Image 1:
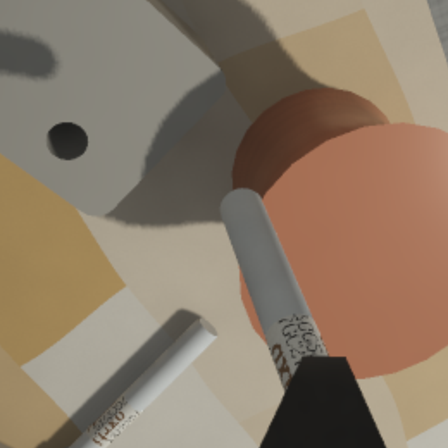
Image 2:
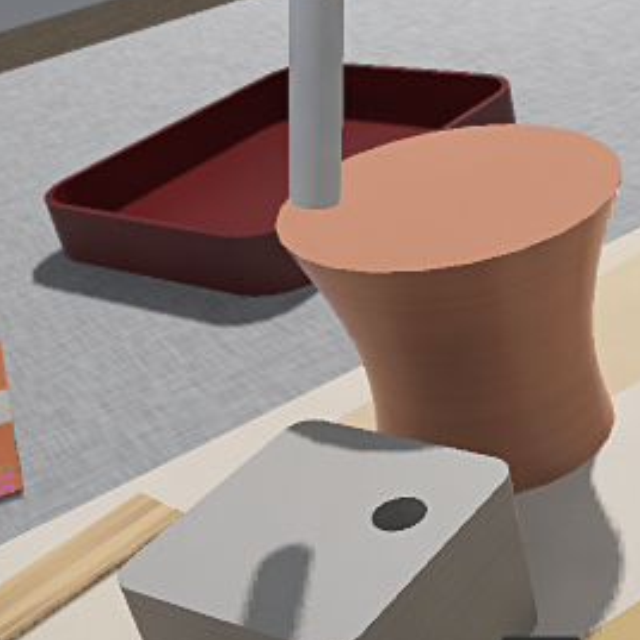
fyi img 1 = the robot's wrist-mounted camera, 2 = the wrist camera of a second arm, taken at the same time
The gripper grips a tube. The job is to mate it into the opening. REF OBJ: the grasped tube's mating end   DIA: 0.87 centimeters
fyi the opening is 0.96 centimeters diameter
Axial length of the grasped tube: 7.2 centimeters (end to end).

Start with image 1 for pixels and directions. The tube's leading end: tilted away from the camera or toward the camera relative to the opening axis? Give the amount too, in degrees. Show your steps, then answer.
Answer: If it were straight, the tube would be seen about 26° from end-on
It's seen about 41° from end-on
Its back end leans 41 - 26 = 15° away from the camera, so its leading end points toward the camera
=> 15° toward
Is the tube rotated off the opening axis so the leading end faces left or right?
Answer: left
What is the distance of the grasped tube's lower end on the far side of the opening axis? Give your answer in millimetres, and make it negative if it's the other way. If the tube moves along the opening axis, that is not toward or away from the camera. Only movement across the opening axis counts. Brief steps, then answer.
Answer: Image 1: leading end at x=239, y=203, opening at x=67, y=141
Image 2: leading end at x=315, y=202, opening at x=399, y=514
Let g be the gap along the axis, d the offset away from image 1's camera, and s the offset to the right in image 1
s ≈ 33.5 mm
In image 1 it looks 10.3 mm out along the axis: 0.33 g + 0.91 d - 0.24 s = 10.3
In image 2 it looks 55.4 mm out along the axis: 0.82 g + 0.08 d + 0.57 s = 55.4
Solving: g = 43.9 mm, d = 4.2 mm
=> 4.2
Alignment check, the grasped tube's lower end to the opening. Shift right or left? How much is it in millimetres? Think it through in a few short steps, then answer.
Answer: Leading end at x=239, y=203, opening at x=67, y=141
Gap along the axis ≈ 44.0 mm
Pushed straight in, it lands at x=208, y=132
Its miss has a component of 140.4 px right
Scale that way ≈ 4.2 px/mm
Offset = 140.4 / 4.2 = 33.4 mm
=> 33.4 mm left
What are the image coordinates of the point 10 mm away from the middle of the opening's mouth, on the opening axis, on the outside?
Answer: x=66, y=155
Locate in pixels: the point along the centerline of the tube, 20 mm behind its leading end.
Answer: x=266, y=270
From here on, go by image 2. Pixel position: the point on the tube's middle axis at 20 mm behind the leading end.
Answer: x=316, y=85
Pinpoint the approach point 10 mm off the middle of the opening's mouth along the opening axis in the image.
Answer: x=387, y=465
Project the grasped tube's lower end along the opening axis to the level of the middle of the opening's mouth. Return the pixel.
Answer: x=369, y=416
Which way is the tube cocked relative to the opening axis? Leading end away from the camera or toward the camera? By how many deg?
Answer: 4° toward
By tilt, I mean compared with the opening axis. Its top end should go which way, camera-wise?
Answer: Toward the camera.
